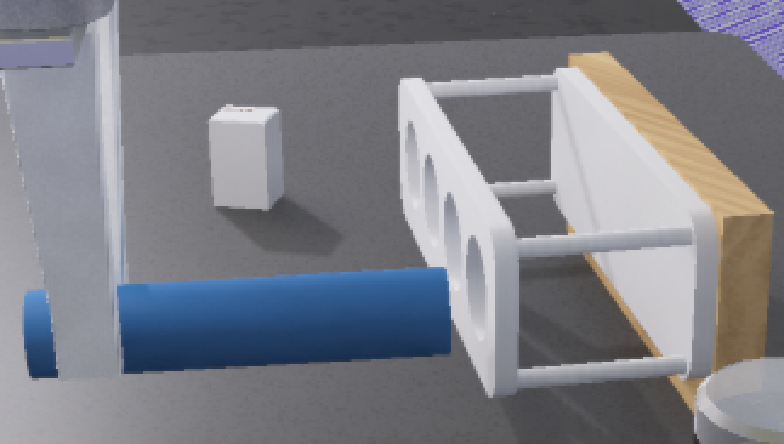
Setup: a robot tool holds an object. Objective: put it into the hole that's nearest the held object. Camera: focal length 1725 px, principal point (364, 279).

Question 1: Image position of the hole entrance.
(476, 287)
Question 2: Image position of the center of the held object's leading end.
(446, 310)
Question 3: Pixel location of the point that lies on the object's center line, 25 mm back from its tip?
(349, 316)
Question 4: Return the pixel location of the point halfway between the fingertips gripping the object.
(96, 345)
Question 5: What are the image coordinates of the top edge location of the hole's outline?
(472, 235)
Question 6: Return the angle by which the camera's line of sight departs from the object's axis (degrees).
85
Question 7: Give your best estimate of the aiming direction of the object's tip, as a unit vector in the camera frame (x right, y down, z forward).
[1.00, -0.06, 0.05]
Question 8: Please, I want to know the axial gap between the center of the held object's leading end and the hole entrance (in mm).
8
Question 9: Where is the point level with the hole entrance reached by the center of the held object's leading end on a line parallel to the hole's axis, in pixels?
(477, 308)
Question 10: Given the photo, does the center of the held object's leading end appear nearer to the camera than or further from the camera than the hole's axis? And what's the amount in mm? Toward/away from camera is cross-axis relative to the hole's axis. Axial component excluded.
Unclear from this view: probably between 9 mm nearer and 6 mm further. A closer look or another angle would help.
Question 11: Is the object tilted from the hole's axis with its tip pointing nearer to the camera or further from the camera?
Nearer
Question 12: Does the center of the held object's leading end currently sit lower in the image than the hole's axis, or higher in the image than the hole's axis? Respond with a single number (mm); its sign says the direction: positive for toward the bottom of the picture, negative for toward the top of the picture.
+5
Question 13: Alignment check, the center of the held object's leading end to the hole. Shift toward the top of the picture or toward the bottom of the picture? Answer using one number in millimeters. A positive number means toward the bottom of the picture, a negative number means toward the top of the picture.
-5
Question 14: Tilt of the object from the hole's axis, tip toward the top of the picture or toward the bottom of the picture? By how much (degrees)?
1° down
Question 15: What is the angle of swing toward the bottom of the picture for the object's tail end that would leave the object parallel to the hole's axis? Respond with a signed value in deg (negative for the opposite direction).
+1
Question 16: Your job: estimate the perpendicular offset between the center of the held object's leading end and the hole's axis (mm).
5
